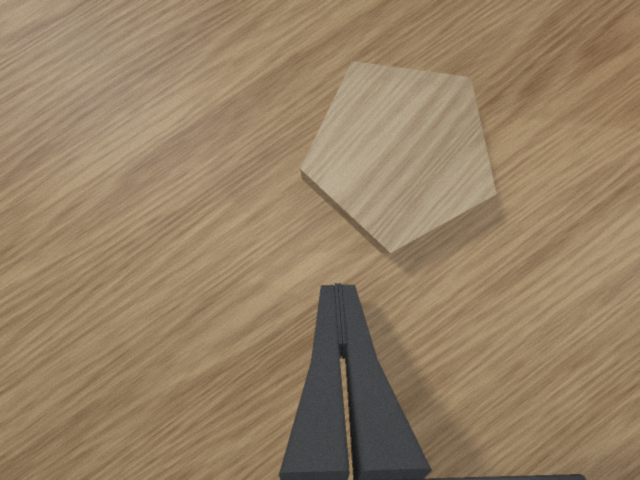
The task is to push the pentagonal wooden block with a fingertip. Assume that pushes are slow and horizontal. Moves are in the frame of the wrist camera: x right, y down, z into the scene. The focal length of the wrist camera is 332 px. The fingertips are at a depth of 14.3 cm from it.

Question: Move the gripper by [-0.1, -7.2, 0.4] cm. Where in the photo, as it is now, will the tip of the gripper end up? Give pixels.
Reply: [333, 126]

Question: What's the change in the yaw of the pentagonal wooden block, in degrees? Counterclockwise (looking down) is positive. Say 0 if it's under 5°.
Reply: -34

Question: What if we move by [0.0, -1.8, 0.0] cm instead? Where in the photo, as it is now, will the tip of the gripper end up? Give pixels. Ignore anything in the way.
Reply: [337, 249]

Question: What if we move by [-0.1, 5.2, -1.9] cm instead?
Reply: [338, 438]

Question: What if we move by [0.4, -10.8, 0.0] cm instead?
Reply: [347, 39]

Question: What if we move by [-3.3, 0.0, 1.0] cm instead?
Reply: [263, 288]
